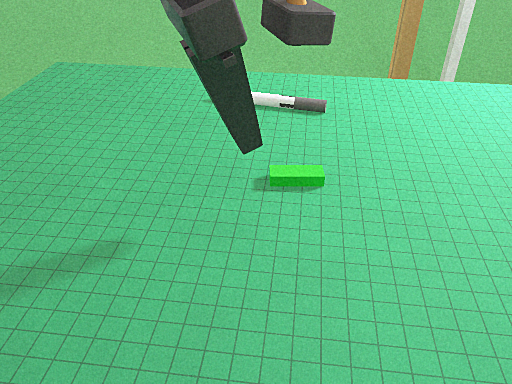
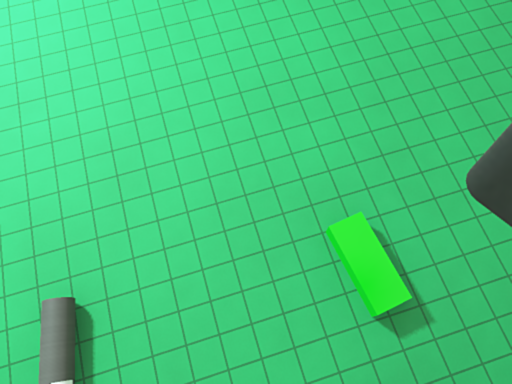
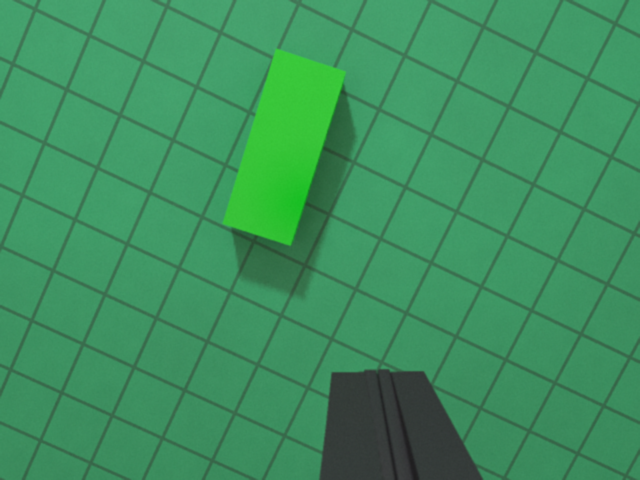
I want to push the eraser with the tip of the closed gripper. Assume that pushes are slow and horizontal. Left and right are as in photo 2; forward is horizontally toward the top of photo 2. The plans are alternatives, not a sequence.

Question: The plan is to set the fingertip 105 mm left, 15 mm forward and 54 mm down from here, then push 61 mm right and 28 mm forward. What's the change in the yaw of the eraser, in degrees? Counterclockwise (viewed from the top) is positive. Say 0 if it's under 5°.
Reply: -58

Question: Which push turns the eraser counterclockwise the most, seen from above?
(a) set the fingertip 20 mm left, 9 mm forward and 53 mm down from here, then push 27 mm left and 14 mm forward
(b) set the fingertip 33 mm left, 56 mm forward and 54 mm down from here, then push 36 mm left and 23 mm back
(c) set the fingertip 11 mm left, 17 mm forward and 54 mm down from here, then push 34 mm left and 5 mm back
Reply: (b)

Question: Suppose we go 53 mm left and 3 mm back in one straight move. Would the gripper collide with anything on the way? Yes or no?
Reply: No

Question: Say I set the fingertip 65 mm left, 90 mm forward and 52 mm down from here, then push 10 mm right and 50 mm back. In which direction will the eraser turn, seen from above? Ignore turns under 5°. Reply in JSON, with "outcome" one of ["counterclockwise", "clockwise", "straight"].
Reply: {"outcome": "straight"}
